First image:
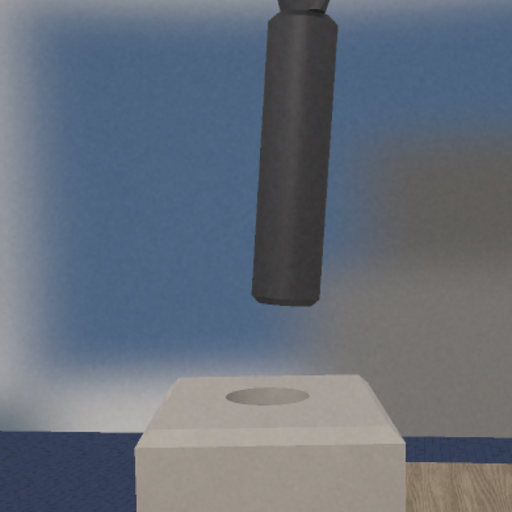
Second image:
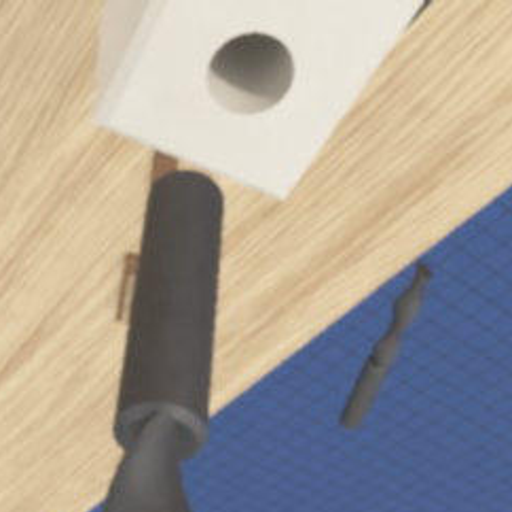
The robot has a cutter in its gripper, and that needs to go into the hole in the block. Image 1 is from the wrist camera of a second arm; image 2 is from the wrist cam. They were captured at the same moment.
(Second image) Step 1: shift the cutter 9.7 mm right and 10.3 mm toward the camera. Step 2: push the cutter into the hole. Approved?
Not yet. Tilt the cutter's back end 4.5° right, pivoting on its leading end. Then make that move, and push it straight in.
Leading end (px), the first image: (285, 303)
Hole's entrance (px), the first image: (267, 396)
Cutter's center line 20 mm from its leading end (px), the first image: (293, 176)
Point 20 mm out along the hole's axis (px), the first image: (265, 256)
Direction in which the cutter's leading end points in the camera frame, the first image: [-0.06, 0.99, 0.08]
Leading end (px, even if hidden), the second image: (186, 198)
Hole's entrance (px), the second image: (250, 75)
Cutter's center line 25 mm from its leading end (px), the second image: (172, 322)
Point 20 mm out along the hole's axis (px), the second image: (258, 164)
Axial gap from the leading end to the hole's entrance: 11.9 mm
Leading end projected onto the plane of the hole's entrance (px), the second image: (185, 147)
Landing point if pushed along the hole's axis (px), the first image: (286, 377)
